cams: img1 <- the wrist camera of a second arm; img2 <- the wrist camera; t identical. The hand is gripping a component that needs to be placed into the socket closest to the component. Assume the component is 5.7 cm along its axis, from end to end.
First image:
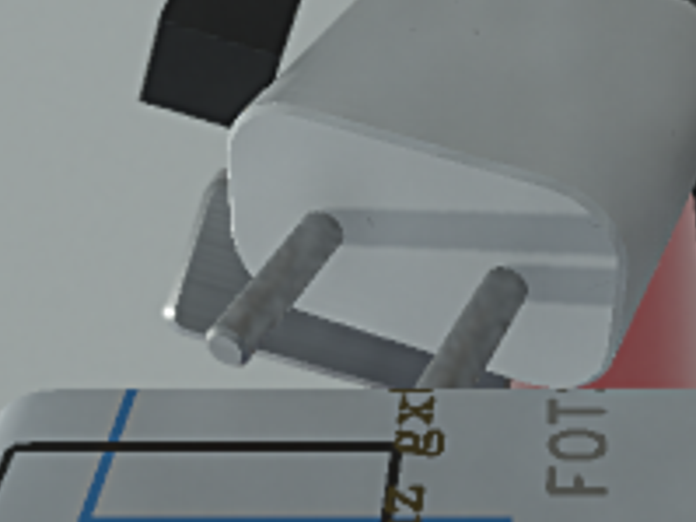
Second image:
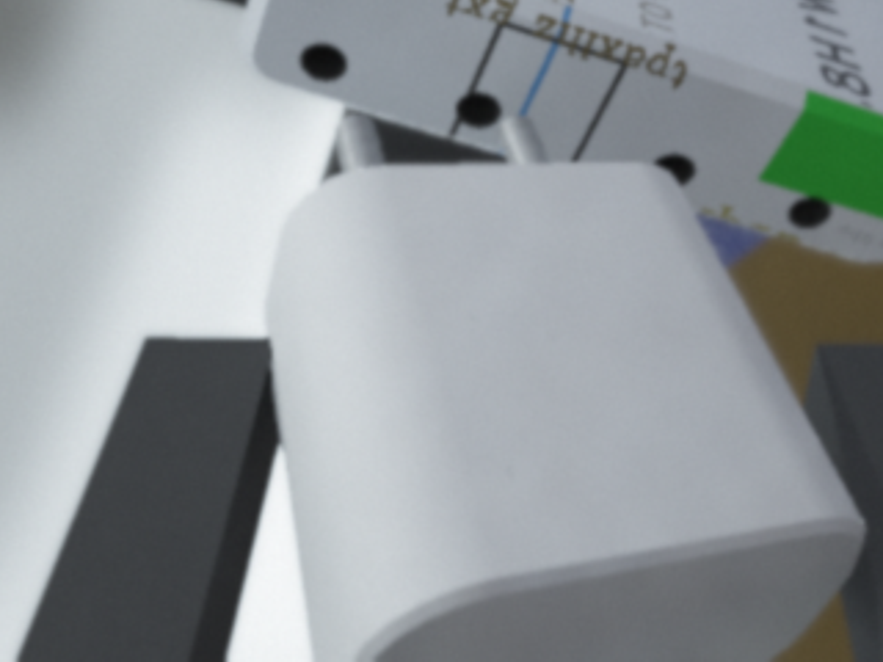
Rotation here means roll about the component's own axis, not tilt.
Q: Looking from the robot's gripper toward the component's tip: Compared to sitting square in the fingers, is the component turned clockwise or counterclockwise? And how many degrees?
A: Clockwise, 16.8 degrees
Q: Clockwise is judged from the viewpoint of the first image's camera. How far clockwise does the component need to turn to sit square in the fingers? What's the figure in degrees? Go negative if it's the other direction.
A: 16.8
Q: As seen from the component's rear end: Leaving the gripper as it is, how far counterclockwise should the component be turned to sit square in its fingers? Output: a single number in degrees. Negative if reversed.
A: 16.8
